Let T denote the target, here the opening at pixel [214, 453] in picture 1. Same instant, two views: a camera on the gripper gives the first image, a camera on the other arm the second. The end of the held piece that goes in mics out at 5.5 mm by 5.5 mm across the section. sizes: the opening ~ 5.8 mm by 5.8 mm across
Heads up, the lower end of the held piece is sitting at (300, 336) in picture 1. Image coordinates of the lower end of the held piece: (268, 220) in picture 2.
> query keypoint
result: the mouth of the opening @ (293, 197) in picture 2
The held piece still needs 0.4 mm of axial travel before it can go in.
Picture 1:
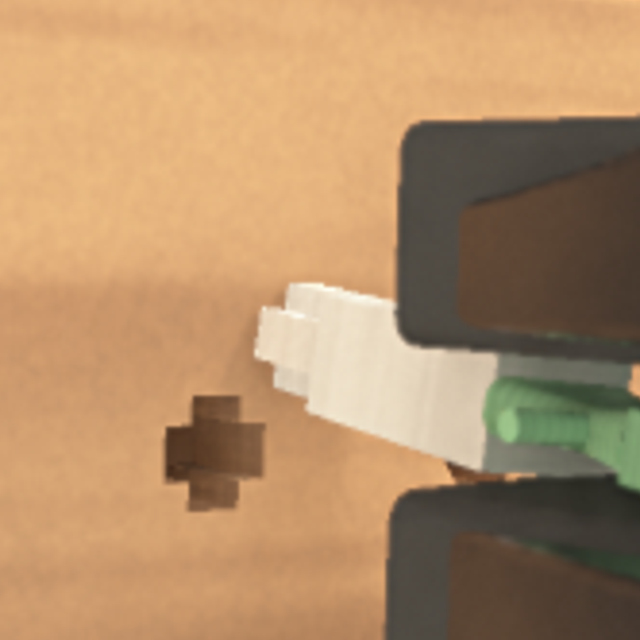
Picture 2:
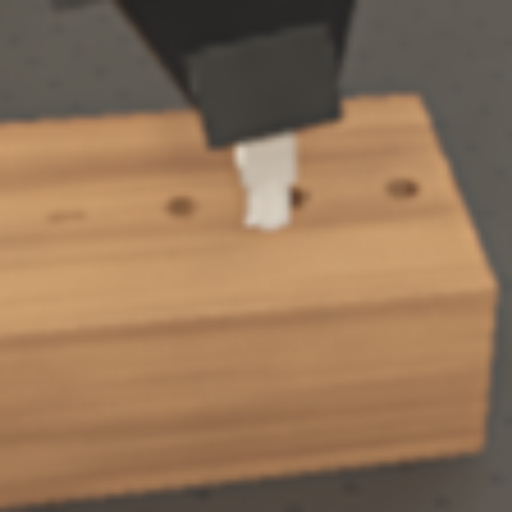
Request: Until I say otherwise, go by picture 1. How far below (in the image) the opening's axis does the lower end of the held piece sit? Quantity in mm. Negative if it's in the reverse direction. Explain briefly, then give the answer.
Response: Leading end at (300, 336), opening at (214, 453)
Gap along the axis ≈ 0.4 mm
Pushed straight in, it lands at (296, 335)
Its miss has a component of 128.7 px up in the image
Scale that way ≈ 19.49 px/mm
Offset = 128.7 / 19.49 = 6.6 mm
Answer: -6.6
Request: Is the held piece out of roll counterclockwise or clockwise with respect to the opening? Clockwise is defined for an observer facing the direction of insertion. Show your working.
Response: Across its leading end, its midline runs from (292, 388) to (309, 284)
Matched to the opening, that would run from (296, 388) to (305, 283)
So it's rolled about 5° clockwise
Answer: Clockwise
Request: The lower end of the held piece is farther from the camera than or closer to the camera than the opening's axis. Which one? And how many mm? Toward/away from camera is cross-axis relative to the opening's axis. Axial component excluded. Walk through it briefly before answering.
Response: Picture 1: leading end at (300, 336), opening at (214, 453)
Picture 2: leading end at (268, 220), opening at (293, 197)
Let g be the gap along the axis, d the offset away from picture 1's camera, and s the offset downward in picture 1
s ≈ -6.6 mm
In picture 1 it looks 3.1 mm out along the axis: 0.49 g + 0.87 d + 0.05 s = 3.1
In picture 2 it looks -3.4 mm out along the axis: 0.83 g - 0.01 d + 0.56 s = -3.4
Solving: g = 0.4 mm, d = 3.7 mm
Answer: Farther, 3.7 mm
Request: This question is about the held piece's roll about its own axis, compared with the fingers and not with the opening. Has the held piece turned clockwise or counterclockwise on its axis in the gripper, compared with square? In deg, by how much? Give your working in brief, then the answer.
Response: Across its leading end, its midline runs from (292, 388) to (309, 284)
Square in the fingers, that would run from (296, 388) to (305, 283)
So it's rolled about 5° clockwise
Answer: Clockwise, 5°
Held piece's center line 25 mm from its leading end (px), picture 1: (594, 421)
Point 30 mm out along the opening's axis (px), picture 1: (576, 528)
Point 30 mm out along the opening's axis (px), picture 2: (294, 25)
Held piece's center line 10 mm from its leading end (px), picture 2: (267, 161)
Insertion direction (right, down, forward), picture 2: [-0.06, 0.83, 0.55]
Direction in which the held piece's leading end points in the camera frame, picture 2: [-0.04, 0.88, 0.47]
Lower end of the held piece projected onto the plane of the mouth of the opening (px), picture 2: (268, 222)
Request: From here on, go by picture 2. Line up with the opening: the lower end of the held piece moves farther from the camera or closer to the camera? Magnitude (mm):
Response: Farther, 6.6 mm
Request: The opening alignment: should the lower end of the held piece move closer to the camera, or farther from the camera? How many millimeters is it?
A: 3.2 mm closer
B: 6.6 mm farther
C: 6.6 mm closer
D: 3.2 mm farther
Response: B
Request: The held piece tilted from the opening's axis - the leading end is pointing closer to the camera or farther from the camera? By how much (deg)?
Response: Closer, 5°
